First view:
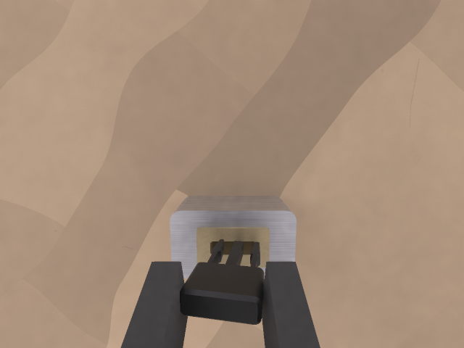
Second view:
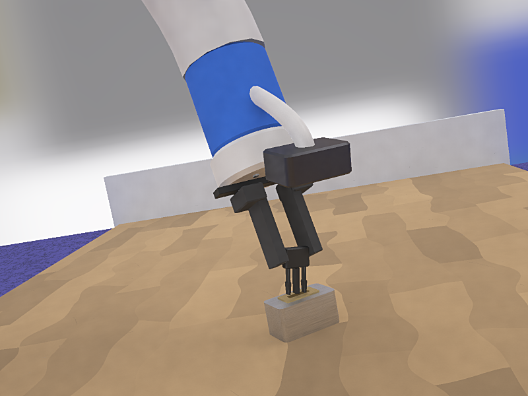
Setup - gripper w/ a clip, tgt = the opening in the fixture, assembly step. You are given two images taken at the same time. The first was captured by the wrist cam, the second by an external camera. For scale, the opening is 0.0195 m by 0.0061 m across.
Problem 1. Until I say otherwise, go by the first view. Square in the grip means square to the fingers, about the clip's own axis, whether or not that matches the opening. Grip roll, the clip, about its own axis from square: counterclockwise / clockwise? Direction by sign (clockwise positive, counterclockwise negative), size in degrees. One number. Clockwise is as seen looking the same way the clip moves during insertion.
0

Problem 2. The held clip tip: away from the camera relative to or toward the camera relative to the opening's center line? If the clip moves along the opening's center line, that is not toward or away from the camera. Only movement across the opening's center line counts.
Toward

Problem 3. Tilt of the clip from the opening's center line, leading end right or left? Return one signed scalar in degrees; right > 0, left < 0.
10

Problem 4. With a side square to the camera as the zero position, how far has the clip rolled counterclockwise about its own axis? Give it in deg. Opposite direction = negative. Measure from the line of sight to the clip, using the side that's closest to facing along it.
17
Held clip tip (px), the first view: (239, 246)
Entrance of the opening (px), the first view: (233, 248)
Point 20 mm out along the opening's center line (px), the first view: (233, 274)
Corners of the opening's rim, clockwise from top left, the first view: (210, 241), (255, 241), (255, 254), (210, 254)
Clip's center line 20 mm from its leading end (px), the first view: (230, 272)
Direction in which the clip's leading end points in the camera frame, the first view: [0.18, -0.13, 0.98]
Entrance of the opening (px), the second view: (298, 293)
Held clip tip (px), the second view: (296, 293)
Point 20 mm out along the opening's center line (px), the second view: (294, 270)
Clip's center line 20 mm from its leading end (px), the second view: (295, 269)
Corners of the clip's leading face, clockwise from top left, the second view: (285, 293), (303, 291), (306, 292), (288, 295)
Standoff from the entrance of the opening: 1.6 mm
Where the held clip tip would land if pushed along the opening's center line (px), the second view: (296, 295)
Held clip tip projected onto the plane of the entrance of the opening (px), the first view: (239, 244)

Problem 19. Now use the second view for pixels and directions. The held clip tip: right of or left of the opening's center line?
Left

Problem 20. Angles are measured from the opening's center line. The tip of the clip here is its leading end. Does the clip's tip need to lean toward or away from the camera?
It needs to lean away from the camera.

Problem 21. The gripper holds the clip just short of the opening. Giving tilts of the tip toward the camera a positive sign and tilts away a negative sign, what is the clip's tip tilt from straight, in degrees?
+5°
